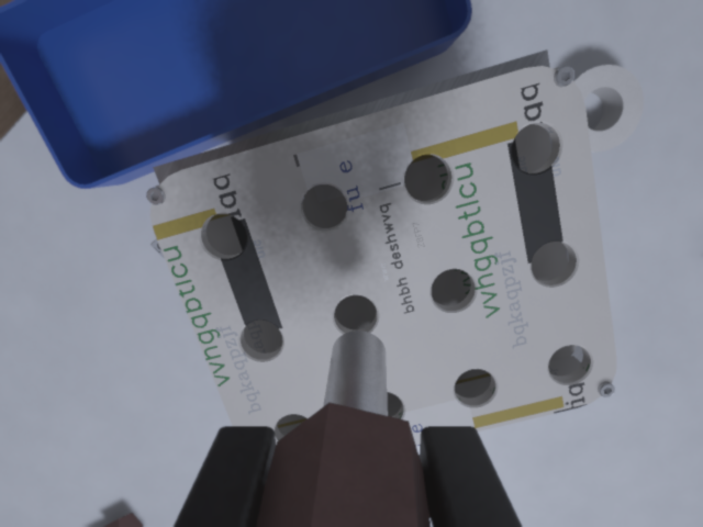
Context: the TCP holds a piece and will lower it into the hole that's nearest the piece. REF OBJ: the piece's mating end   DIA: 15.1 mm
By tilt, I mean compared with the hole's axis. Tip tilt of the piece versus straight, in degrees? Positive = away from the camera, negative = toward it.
-11.0°
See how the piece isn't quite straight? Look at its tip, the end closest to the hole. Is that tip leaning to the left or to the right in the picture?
Right
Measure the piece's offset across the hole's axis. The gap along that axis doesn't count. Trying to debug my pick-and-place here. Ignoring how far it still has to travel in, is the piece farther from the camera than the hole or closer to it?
Closer
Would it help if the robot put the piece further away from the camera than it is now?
Yes
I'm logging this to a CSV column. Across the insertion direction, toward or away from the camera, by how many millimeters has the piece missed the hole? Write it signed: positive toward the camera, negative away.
1.0
